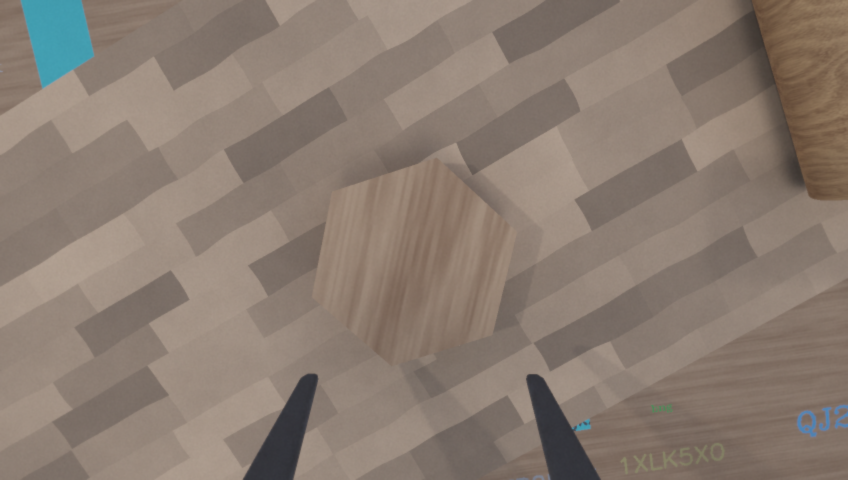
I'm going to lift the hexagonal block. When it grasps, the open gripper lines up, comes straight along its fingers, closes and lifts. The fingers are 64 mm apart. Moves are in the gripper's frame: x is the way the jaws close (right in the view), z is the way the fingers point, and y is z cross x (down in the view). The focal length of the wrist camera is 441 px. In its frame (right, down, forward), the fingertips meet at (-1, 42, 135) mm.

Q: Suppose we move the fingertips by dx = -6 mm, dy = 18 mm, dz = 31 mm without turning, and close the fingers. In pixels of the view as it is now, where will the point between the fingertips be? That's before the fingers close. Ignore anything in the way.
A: (407, 345)

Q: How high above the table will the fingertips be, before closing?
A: 9 mm

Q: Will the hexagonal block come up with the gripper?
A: No

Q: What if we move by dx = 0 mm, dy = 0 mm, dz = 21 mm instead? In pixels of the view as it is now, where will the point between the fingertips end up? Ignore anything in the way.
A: (422, 329)

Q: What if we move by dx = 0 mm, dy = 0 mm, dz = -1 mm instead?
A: (422, 380)

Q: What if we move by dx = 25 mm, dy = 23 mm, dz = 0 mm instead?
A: (496, 425)

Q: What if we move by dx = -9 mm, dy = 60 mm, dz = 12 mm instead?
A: (399, 457)

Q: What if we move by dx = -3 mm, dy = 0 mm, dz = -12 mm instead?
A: (411, 410)

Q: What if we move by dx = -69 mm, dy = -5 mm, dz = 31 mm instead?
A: (231, 300)
